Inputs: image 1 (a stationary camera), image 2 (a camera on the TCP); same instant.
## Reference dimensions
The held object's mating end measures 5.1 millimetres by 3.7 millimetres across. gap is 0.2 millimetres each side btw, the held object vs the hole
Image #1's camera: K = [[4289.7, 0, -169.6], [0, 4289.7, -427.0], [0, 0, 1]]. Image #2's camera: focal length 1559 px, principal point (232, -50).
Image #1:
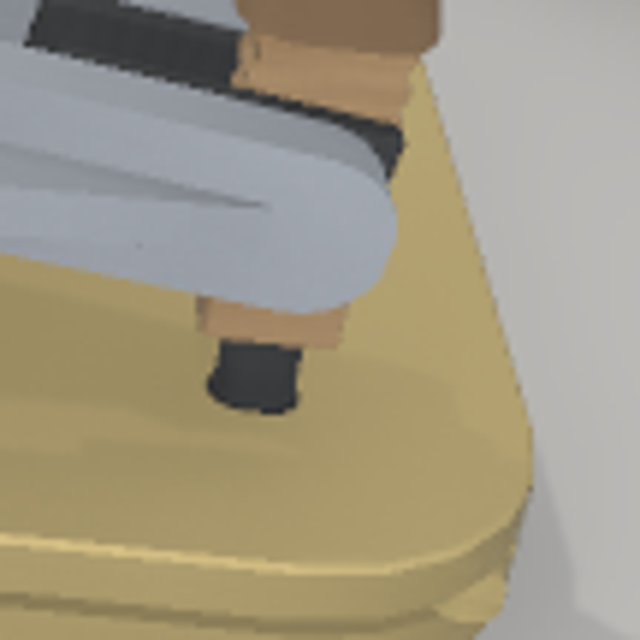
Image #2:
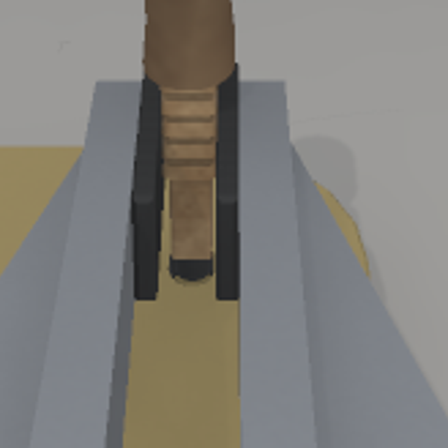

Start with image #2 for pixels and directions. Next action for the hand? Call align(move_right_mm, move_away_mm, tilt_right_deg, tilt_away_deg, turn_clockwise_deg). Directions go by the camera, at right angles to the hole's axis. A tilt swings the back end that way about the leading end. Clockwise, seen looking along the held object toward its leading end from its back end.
align(-0.1, 0.1, 0, 0, 0)
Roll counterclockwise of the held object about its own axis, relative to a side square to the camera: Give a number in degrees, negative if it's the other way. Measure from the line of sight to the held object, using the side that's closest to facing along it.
-2
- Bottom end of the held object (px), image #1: (251, 390)
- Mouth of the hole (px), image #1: (252, 391)
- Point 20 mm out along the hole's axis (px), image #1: (315, 115)
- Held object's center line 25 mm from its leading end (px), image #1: (330, 43)
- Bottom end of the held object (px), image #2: (193, 263)
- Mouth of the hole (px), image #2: (191, 263)
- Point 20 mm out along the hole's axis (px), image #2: (188, 106)
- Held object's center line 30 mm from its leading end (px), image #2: (188, 18)
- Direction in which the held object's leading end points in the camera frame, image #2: [0.00, 0.83, 0.56]
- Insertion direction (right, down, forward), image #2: [0.00, 0.83, 0.56]
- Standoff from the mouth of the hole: 0.2 mm
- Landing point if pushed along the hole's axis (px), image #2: (193, 264)
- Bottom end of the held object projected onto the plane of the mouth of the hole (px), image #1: (251, 392)
